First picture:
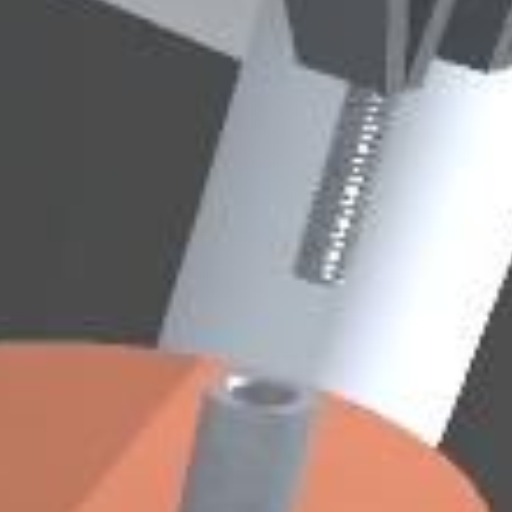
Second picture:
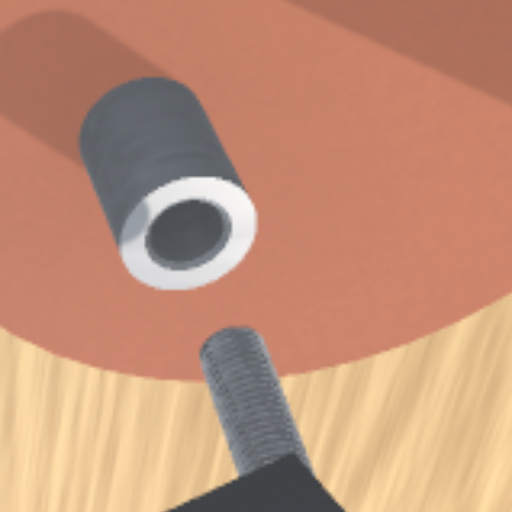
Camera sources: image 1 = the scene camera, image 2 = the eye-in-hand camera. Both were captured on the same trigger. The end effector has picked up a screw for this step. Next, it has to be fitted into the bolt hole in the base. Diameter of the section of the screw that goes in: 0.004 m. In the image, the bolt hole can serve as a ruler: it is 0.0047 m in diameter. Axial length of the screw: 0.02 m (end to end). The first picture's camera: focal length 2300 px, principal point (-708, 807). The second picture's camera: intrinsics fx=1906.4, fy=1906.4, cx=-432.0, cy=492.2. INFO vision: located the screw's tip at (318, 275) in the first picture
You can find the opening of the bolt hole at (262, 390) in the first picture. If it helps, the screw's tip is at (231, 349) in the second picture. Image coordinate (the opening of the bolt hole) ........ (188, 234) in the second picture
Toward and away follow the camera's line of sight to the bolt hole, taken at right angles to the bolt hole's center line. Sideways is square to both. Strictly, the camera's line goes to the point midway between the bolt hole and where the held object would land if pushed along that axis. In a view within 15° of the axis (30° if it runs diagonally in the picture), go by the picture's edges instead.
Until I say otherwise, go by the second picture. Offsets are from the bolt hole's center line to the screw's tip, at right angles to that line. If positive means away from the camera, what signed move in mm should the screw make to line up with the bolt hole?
-2.4 mm
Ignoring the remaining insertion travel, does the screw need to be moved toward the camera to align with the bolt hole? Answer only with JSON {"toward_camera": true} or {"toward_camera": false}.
{"toward_camera": true}
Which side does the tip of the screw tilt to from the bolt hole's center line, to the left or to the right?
Right
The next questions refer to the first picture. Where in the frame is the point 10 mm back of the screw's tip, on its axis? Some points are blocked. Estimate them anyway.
(357, 148)
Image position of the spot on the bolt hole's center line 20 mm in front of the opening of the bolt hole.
(319, 141)
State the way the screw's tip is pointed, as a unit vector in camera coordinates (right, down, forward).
[-0.02, 0.80, 0.60]
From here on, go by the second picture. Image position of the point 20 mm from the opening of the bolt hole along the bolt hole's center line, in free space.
(275, 426)
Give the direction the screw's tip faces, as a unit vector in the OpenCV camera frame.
[0.03, -0.69, 0.73]
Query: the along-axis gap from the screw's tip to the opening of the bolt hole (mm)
9.4
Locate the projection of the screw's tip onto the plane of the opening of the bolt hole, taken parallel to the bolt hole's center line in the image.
(193, 265)
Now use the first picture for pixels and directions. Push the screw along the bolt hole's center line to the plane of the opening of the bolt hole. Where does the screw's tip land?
(291, 388)
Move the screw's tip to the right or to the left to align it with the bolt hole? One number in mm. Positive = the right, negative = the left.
-2.1
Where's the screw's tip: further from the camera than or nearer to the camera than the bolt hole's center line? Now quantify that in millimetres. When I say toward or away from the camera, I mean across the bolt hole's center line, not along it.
1.4 mm further
